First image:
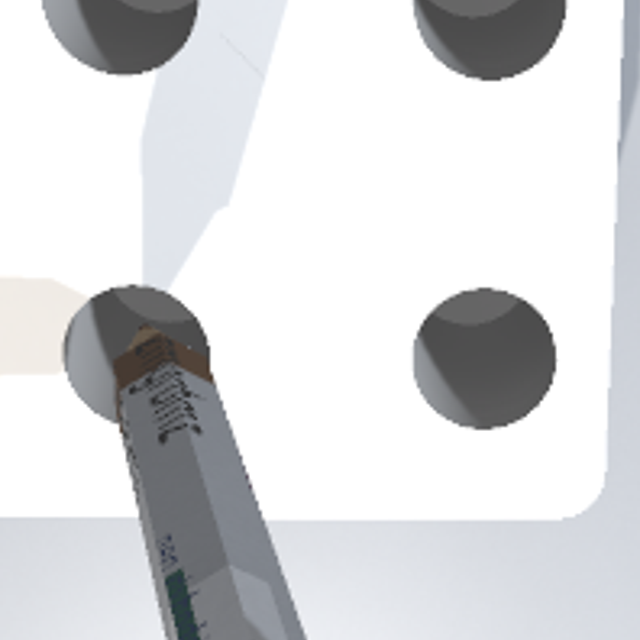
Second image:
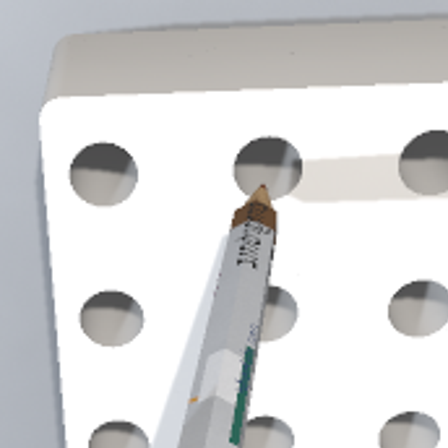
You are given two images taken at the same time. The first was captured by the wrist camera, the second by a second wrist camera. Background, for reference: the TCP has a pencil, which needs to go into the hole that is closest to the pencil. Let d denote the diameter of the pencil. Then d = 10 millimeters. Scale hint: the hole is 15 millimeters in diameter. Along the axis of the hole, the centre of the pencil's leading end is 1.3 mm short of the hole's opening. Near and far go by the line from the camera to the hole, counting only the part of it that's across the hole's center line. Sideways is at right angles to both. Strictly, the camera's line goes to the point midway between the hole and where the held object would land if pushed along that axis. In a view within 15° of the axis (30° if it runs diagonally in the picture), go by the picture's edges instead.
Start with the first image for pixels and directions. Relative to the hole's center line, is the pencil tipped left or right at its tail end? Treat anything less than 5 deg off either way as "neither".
Right
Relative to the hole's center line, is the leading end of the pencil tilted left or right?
Left
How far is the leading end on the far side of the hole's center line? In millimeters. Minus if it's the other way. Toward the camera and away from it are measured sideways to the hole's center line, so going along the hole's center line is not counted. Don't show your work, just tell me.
-3
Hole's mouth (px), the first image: [137, 357]
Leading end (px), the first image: [145, 329]
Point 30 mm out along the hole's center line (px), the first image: [108, 449]
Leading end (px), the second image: [263, 185]
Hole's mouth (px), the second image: [267, 169]
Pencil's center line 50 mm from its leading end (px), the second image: [242, 290]
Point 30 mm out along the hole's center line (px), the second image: [281, 226]
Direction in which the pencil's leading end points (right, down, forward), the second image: [0.17, -0.51, 0.85]
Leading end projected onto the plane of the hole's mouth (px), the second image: [262, 183]
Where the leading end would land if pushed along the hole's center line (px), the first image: [146, 325]
